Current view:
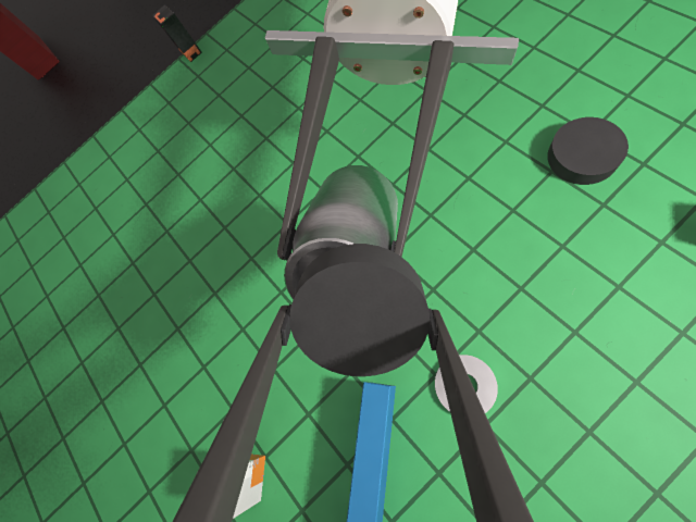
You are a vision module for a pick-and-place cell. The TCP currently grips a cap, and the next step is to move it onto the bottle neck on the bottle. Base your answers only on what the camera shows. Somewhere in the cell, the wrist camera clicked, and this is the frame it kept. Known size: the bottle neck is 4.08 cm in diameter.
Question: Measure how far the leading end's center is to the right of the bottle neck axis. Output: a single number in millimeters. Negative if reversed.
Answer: 11.6
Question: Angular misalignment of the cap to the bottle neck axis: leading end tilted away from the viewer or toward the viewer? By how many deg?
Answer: away, 5.2°
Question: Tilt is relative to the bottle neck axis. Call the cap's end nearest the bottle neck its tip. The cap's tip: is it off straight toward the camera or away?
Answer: Away, by 5.2°.
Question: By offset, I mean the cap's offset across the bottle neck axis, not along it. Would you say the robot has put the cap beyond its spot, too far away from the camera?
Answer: No
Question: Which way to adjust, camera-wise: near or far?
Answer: Far.
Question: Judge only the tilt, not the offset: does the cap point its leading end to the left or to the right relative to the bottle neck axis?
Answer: left
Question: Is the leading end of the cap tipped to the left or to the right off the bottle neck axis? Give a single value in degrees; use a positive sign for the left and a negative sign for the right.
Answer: 4.6
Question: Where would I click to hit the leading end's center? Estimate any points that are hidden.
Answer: [359, 301]
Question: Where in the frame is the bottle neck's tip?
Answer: [332, 284]
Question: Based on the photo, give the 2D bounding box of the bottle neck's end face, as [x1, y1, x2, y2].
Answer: [285, 241, 381, 321]
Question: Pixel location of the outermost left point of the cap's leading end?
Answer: [297, 288]
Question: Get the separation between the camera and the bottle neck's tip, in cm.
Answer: 15.1 cm
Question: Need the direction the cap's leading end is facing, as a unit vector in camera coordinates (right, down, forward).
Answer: [0.04, -0.45, 0.89]
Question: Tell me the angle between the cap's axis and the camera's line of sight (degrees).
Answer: 33.0°
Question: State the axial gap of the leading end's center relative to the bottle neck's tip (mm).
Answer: 10.4 mm
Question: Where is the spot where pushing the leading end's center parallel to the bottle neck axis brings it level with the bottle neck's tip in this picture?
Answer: [362, 285]
